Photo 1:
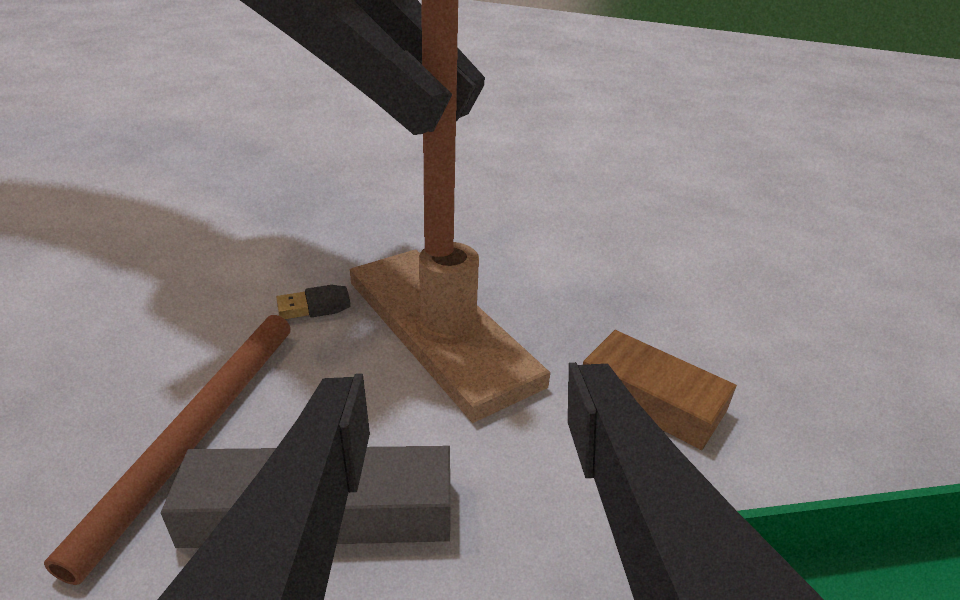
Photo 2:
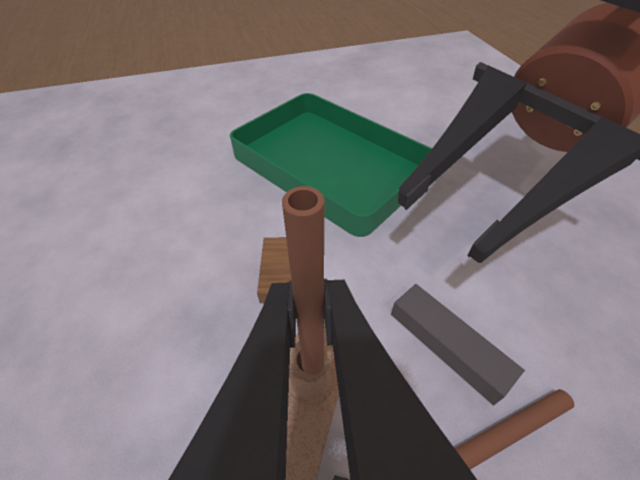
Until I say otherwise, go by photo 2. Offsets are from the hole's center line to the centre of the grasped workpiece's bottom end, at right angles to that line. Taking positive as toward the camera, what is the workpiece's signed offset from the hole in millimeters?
+3.5 mm
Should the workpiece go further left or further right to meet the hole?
left
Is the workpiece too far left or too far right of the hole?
right
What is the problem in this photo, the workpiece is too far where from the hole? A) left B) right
B
